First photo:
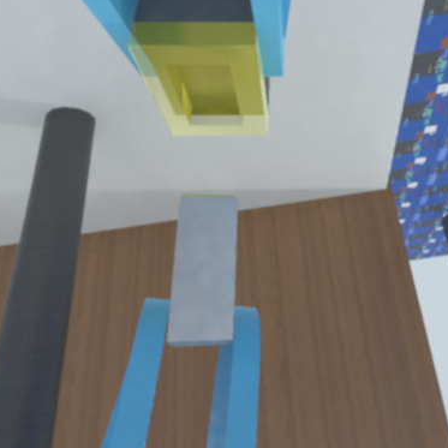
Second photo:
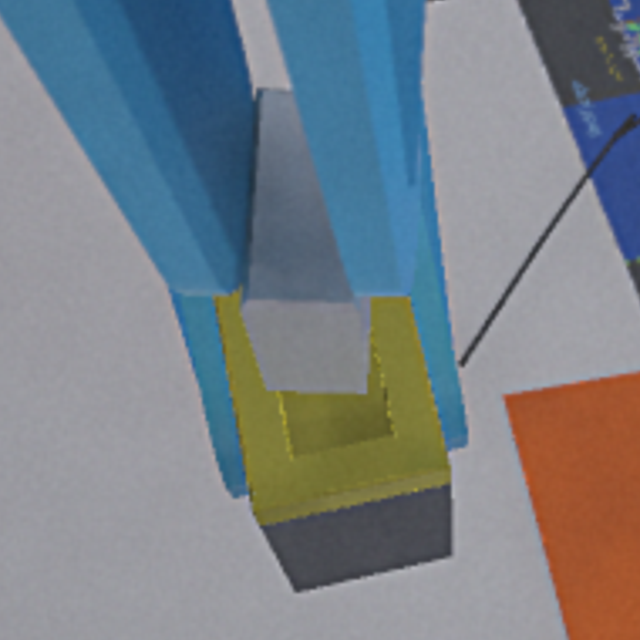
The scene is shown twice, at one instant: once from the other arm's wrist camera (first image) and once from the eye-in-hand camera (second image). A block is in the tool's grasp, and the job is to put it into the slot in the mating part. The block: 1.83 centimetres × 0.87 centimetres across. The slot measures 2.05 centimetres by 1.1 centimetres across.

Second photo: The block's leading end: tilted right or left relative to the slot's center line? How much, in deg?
1° left

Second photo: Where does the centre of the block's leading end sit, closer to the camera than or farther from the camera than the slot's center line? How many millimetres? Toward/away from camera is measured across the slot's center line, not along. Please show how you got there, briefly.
The second photo: leading end at (322, 297), slot at (324, 357)
The first photo: leading end at (205, 208), slot at (207, 98)
Let g be the gap along the axis, d the offset away from the second photo's camera, and s the offset to the right in the second photo
s ≈ 1.2 mm
In the second photo it looks 5.3 mm out along the axis: 0.41 g + 0.91 d - 0.01 s = 5.3
In the first photo it looks 18.8 mm out along the axis: 0.84 g - 0.52 d - 0.14 s = 18.8
Solving: g = 20.5 mm, d = -3.4 mm
=> 3.4 mm closer

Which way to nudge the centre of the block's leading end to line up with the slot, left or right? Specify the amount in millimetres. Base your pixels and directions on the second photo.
1.2 mm left

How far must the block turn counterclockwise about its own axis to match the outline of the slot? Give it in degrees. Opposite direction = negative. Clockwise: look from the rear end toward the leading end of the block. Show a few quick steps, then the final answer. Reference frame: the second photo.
Across its leading end, its midline runs from (280, 296) to (364, 298)
Matched to the slot, that would run from (280, 305) to (363, 289)
So it's rolled about 14° clockwise
=> 14

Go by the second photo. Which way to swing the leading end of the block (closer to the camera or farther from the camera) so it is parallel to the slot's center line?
closer

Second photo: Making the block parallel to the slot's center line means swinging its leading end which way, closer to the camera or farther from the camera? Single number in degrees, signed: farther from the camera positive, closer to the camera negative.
-5

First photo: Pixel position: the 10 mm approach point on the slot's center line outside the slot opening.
(201, 145)

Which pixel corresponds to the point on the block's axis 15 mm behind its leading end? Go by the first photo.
(199, 302)

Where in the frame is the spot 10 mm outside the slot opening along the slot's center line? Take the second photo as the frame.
(314, 316)

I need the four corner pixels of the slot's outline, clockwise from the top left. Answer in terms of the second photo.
(256, 282), (356, 262), (395, 434), (290, 457)

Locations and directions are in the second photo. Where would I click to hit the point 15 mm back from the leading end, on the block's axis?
(311, 228)

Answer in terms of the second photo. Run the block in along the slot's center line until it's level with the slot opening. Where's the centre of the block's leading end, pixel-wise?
(342, 382)

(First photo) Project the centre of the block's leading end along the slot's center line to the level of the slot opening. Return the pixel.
(217, 107)
